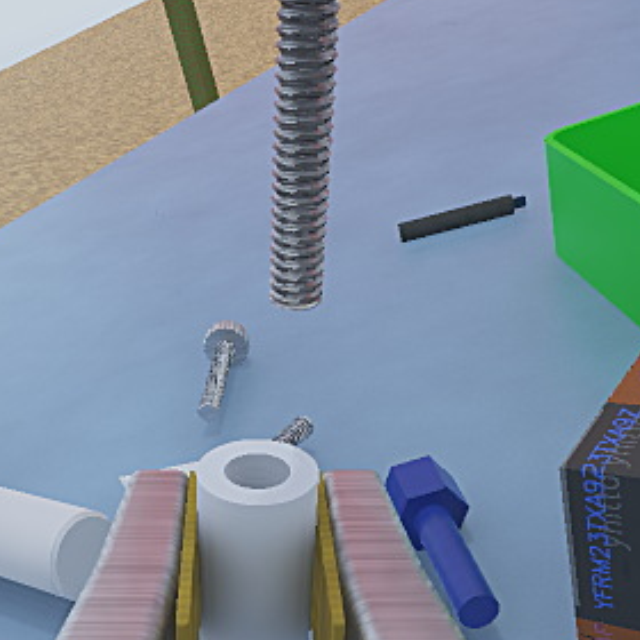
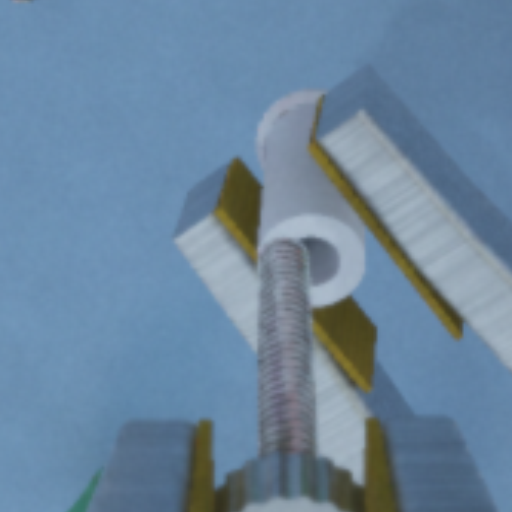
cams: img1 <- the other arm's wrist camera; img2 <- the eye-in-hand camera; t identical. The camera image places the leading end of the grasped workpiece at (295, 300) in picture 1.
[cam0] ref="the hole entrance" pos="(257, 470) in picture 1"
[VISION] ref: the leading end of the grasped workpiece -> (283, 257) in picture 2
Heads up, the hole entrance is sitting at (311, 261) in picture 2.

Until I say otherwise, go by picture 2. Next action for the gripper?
Swing the grasped workpiece's tail end 3° left and 3° towards the camera, pivoting on its tip. Shift the grasped workpiece 3.3 mm right and 10.6 mm away from the camera. Then slide it straight in.
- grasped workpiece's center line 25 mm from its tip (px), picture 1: (306, 55)
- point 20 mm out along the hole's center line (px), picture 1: (259, 299)
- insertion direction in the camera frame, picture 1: [0.00, 0.80, 0.60]
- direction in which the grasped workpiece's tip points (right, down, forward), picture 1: [-0.01, 0.76, 0.65]
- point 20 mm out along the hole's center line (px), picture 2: (308, 356)
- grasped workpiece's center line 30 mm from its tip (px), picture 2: (287, 436)
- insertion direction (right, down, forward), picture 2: [0.04, -0.69, 0.73]
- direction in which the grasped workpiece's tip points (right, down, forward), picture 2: [0.00, -0.72, 0.69]
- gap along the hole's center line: 15.6 mm
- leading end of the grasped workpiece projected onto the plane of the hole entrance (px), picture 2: (287, 186)
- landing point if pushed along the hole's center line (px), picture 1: (291, 424)
